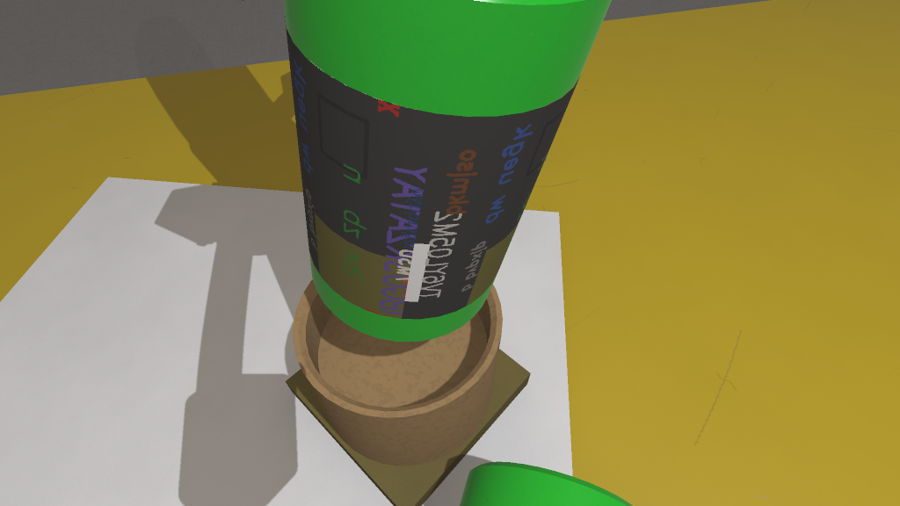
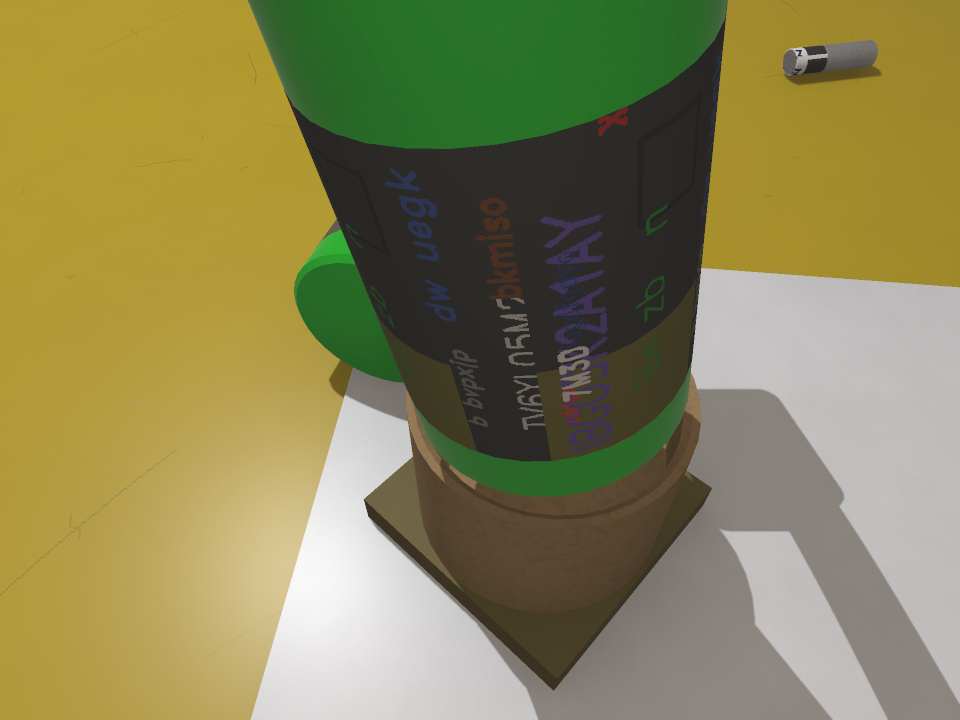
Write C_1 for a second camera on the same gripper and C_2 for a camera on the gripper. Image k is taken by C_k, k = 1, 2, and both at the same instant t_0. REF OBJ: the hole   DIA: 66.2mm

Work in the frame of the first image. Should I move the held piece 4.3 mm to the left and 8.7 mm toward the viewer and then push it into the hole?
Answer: Not yet. Swing the held piece's top 9° to the left and 2° away from the viewer, pivoting on its lower end. Then make that move, and slide it straight in.
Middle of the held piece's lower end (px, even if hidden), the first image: x=403, y=264
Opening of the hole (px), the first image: x=398, y=314
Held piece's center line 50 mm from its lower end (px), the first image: x=421, y=148
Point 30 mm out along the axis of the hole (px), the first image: x=390, y=262
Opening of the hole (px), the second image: x=552, y=392
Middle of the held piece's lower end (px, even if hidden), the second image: x=549, y=380
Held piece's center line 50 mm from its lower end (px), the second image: x=522, y=204
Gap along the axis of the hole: 17.0 mm
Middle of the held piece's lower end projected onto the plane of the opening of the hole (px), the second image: x=544, y=423
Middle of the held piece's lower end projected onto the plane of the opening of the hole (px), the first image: x=407, y=292
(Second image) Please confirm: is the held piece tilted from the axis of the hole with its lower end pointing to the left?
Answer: No
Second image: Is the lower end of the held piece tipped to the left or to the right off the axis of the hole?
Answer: Right
